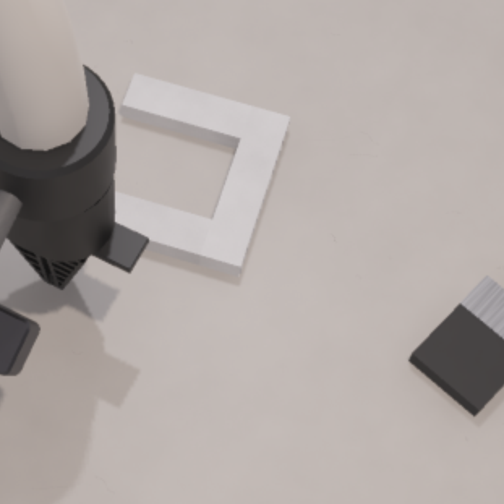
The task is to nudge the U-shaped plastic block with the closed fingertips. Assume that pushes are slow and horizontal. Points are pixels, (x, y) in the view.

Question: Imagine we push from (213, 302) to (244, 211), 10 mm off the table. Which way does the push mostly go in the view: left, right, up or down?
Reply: up

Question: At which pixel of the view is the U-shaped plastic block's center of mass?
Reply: (199, 176)

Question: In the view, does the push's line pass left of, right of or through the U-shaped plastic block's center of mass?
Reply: Right of it

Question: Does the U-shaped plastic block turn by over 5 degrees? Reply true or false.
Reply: true
